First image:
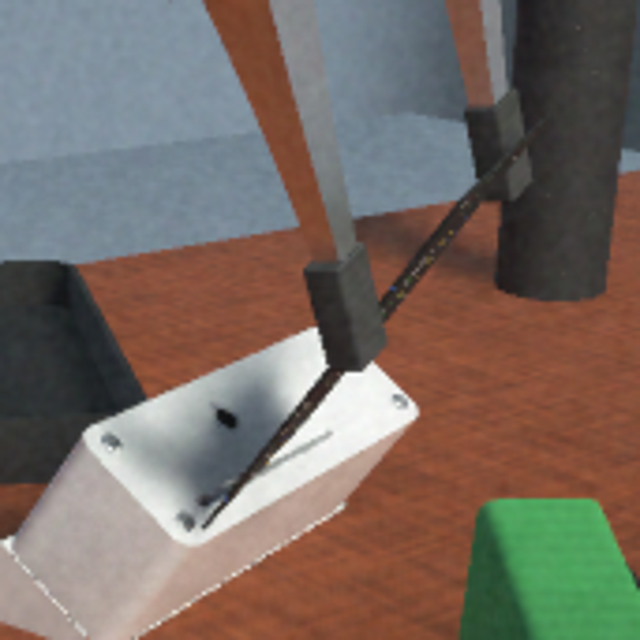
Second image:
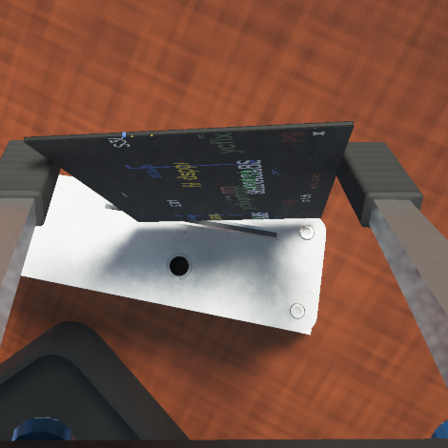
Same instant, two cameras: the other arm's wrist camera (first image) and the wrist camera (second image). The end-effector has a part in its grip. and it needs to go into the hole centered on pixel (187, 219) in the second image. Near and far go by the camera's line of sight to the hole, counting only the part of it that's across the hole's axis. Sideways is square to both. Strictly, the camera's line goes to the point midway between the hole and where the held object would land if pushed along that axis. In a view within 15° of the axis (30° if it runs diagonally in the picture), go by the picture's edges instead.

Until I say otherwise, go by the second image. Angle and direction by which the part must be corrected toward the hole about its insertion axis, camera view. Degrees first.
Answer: 11° clockwise
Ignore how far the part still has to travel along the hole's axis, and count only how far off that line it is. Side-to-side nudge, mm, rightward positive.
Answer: -12.7 mm
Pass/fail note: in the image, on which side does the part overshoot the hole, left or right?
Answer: Right
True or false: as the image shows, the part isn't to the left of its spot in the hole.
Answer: True
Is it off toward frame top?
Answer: No
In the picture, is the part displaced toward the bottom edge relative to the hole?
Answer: Yes
